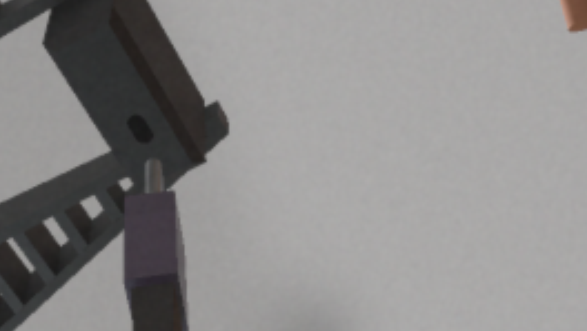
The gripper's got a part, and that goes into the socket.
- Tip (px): (154, 171)
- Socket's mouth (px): (140, 129)
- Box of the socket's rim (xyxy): [127, 114, 153, 143]
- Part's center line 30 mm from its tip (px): (156, 323)
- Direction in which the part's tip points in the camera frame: [-0.01, -0.68, 0.74]
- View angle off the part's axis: 31°
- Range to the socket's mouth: 15.1 cm
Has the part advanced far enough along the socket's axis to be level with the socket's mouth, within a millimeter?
No
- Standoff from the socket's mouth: 11 mm
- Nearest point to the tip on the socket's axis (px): (137, 169)
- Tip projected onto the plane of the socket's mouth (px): (156, 131)
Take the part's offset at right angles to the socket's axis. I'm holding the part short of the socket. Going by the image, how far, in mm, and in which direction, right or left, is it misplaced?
2 mm, right
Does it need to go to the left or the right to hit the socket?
left
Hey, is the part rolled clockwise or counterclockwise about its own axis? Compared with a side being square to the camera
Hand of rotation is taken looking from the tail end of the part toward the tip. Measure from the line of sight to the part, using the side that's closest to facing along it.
Counterclockwise
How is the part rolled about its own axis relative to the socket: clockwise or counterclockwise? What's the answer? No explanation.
Clockwise
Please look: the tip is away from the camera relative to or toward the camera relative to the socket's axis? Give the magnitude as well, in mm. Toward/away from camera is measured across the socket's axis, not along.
0 mm
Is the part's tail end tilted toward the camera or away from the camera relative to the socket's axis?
Away
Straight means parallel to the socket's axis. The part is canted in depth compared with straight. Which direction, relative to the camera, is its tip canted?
Toward the camera
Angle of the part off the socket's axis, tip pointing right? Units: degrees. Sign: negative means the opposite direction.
-2
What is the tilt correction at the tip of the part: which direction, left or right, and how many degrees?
Right, 2°
